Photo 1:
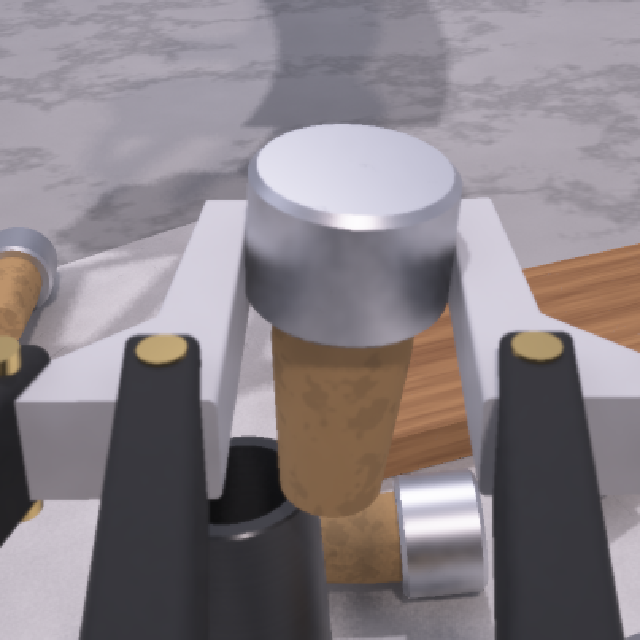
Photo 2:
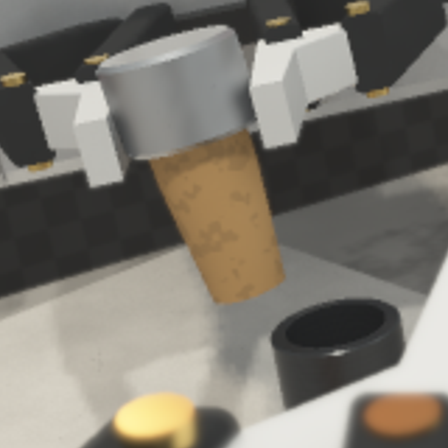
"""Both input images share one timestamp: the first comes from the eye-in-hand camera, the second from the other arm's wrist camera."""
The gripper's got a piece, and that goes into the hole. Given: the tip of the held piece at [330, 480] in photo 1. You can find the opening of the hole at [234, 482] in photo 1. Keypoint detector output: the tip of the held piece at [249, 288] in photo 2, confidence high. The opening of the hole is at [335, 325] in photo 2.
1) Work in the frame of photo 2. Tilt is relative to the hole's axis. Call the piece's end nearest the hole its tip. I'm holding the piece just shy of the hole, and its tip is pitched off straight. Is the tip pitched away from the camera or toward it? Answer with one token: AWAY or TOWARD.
TOWARD
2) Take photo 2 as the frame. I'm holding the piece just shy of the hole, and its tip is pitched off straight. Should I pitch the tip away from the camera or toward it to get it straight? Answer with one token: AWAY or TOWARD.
AWAY
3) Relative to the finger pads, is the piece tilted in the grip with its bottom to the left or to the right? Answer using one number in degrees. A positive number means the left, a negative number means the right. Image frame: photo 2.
-4.3
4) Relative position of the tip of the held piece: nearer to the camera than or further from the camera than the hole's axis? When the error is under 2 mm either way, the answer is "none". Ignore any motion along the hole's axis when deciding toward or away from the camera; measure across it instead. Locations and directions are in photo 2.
Further
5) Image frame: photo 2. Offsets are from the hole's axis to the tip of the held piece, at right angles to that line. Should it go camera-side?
Yes.
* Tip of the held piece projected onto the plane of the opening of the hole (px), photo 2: [255, 319]
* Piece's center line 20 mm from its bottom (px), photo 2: [212, 184]
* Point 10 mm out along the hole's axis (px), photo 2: [326, 273]
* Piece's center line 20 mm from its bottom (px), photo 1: [340, 354]
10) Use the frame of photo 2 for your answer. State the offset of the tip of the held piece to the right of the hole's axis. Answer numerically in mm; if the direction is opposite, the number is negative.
-13.3
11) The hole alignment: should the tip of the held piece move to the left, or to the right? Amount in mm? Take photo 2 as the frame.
13.3 mm right
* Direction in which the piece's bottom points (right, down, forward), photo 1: [-0.07, 0.89, 0.46]
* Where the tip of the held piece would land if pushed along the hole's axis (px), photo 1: [334, 518]
